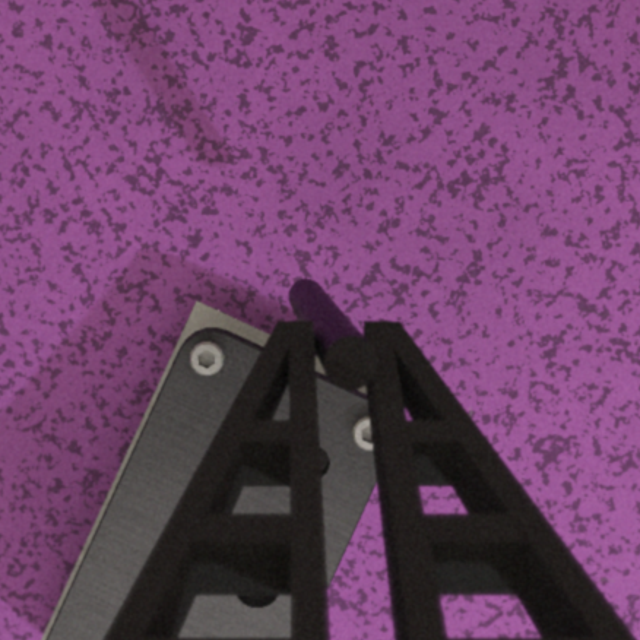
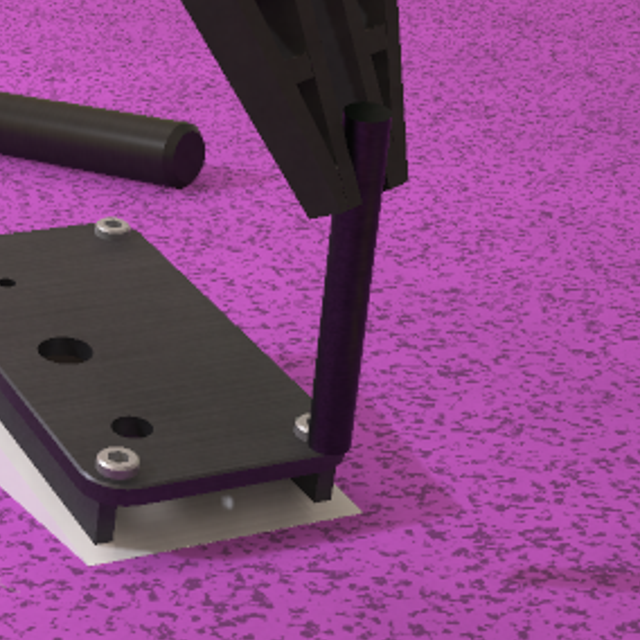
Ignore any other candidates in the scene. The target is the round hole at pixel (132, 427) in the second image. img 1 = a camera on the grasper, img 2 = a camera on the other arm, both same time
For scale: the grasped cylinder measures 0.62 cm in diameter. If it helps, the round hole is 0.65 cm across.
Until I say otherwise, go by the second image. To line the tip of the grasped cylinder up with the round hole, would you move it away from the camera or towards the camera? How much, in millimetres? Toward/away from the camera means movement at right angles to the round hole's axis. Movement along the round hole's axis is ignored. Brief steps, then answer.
The second image: tip at (329, 443), round hole at (132, 427)
The first image: tip at (305, 296), round hole at (312, 462)
Let g be the gap along the axis, d the offset away from the second image's camera, and s the offset to the right in the second image
s ≈ 28.5 mm
In the second image it looks 0.8 mm out along the axis: 0.86 g + 0.51 d - 0.03 s = 0.8
In the first image it looks 1.7 mm across the axis (right is positive): -0.89 d - 0.46 s = 1.7
Solving: g = 11.8 mm, d = -16.6 mm
=> 16.6 mm away

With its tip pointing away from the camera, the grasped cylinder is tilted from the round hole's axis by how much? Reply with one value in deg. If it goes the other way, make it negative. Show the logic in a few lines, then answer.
Tip at (329, 443)
50 mm back along its center line: (367, 117)
If it were straight, that would be at (383, 109)
The difference has a component of 8.8 px towards the camera
At about 2.85 px/mm, that's 8.8 / 2.85 = 3.1 mm
Its tail end leans asin(3.1 / 50) = 4° that way, so its tip points away from the camera
=> +4

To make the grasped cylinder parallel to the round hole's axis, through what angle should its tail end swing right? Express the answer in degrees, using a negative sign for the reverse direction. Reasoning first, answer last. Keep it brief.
Tip at (329, 443)
50 mm back along its center line: (367, 117)
If it were straight, that would be at (383, 109)
The difference has a component of 15.9 px left
At about 7.97 px/mm, that's 15.9 / 7.97 = 2.0 mm
Its tail end leans asin(2.0 / 50) = 2° that way, so its tip points right
=> +2
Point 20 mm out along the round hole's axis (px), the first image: (316, 505)
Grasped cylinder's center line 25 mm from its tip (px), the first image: (323, 322)
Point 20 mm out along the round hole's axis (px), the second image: (144, 310)
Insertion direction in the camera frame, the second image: [-0.06, 0.88, 0.47]
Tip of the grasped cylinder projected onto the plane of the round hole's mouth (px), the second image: (317, 514)
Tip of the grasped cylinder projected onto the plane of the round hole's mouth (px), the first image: (304, 286)

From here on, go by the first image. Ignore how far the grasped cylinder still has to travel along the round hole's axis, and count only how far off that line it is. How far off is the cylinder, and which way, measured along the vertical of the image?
33.1 mm toward the top

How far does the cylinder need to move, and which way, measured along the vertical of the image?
33.1 mm toward the bottom
